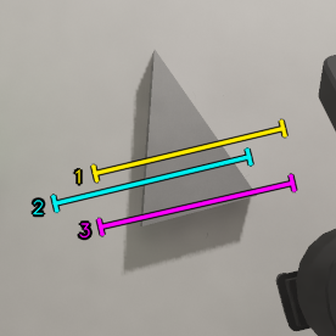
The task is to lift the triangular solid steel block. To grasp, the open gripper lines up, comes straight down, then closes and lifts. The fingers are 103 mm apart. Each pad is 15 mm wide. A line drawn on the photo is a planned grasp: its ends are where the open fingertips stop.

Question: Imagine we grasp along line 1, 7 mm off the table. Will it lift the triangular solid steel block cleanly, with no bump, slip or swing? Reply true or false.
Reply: true
